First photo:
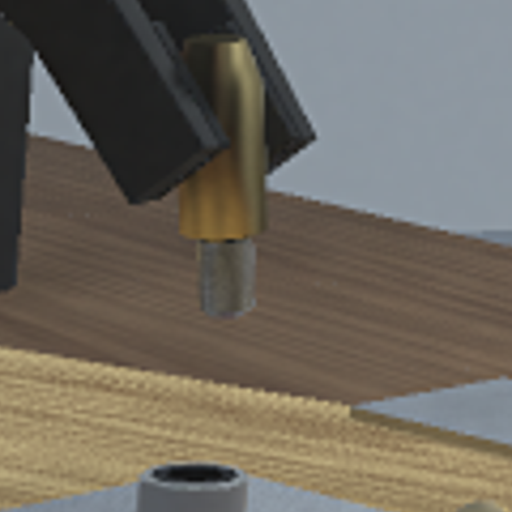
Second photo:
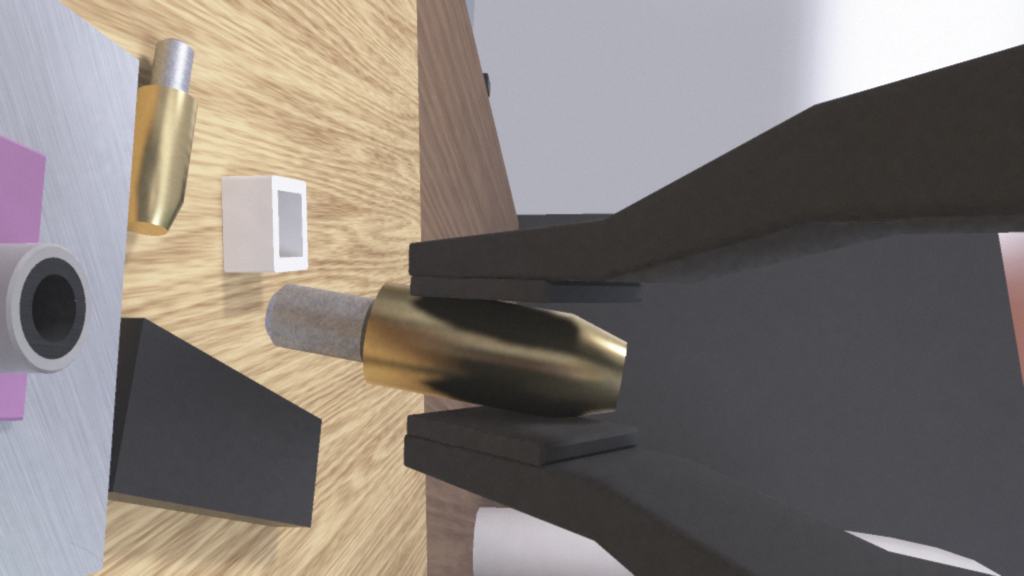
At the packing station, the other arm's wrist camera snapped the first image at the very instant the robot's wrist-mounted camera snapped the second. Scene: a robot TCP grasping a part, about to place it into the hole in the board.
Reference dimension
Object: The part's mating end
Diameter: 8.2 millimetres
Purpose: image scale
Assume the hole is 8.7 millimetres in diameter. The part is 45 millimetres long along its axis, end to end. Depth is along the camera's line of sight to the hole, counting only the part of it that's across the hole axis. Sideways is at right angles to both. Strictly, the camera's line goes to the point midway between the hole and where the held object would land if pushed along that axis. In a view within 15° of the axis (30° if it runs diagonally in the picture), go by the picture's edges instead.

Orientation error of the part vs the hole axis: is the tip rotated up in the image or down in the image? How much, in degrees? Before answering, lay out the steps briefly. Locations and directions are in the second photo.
Tip at (274, 313)
30 mm back along its center line: (504, 355)
If it were straight, that would be at (508, 313)
The difference has a component of 42.4 px down in the image
At about 8.07 px/mm, that's 42.4 / 8.07 = 5.3 mm
Its back end leans asin(5.3 / 30) = 10° that way, so its tip points up in the image
Answer: up, 10°

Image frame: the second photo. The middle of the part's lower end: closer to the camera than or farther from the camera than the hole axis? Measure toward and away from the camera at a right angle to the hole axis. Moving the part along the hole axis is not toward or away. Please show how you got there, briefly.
The second photo: tip at (274, 313), hole at (54, 308)
The first photo: tip at (227, 312), hole at (194, 474)
Let g be the gap along the axis, d the offset away from the second photo's camera, and s the offset downward in the second photo
s ≈ 0.7 mm
In the second photo it looks 24.8 mm out along the axis: 0.82 g + 0.57 d = 24.8
In the first photo it looks 25.5 mm out along the axis: 0.97 g - 0.17 d - 0.19 s = 25.5
Solving: g = 27.2 mm, d = 4.4 mm
Answer: farther
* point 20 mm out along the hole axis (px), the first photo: (205, 352)
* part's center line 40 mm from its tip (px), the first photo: (217, 67)
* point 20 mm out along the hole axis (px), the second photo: (205, 307)
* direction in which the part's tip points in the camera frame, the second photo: [-0.98, -0.17, 0.11]
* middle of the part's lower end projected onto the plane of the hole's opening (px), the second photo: (74, 313)
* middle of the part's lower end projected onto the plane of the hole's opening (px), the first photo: (212, 480)
